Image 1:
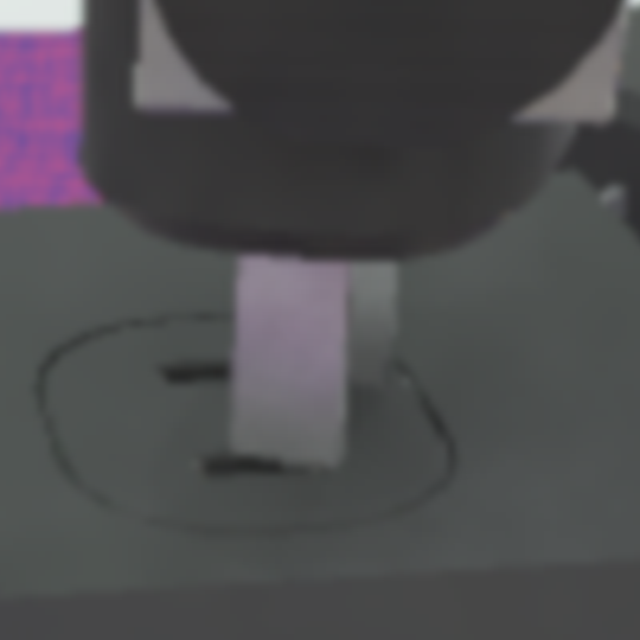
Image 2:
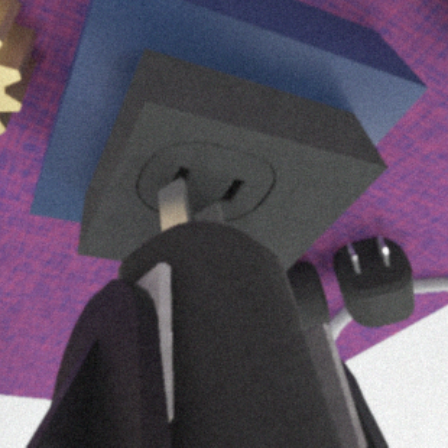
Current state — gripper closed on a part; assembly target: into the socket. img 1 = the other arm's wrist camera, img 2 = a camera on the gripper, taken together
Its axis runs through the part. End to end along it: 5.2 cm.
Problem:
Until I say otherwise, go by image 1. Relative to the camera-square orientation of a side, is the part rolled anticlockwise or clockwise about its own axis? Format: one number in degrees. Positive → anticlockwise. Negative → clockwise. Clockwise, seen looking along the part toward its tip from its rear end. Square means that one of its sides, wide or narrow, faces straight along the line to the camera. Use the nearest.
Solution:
-13

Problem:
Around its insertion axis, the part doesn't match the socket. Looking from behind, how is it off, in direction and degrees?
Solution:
Clockwise by 27°

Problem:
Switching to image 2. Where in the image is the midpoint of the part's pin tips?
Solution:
x=189, y=197

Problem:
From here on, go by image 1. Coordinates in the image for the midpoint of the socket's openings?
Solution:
x=237, y=414

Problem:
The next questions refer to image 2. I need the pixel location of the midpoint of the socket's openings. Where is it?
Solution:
x=206, y=185

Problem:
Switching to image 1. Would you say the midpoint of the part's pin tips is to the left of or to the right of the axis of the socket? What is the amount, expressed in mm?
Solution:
right, 4.5 mm

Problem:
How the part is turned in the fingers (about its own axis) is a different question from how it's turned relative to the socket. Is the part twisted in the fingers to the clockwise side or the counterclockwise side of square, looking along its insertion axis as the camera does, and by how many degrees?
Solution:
the clockwise side, 13 degrees

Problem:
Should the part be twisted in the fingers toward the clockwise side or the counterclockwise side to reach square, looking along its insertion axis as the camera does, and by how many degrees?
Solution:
the counterclockwise side, 13 degrees

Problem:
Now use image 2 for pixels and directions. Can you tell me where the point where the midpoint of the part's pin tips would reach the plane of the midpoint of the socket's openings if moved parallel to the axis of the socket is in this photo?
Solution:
x=189, y=195

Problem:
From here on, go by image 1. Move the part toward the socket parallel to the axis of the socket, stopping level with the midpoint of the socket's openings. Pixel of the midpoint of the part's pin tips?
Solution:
x=310, y=427

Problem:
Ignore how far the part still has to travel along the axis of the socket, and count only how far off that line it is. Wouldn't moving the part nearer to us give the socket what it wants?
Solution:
No

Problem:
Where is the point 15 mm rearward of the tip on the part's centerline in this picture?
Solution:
x=325, y=188

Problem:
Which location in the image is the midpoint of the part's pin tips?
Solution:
x=311, y=419

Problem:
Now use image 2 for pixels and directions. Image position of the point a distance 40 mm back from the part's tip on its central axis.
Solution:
x=227, y=413

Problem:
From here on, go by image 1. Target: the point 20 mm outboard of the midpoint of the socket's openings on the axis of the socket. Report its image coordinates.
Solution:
x=255, y=112

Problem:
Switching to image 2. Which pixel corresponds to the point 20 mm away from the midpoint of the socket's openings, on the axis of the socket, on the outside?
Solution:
x=219, y=270

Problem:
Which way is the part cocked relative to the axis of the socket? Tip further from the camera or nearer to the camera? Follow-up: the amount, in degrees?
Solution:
nearer, 2°

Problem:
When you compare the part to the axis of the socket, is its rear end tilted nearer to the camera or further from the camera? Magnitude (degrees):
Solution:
further, 2°

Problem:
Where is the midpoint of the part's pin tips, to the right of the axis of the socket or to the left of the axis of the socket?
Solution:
left

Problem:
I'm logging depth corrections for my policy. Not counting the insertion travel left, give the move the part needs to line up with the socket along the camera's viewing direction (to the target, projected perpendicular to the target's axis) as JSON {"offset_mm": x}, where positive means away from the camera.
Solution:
{"offset_mm": -2.5}

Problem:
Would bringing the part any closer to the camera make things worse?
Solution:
No
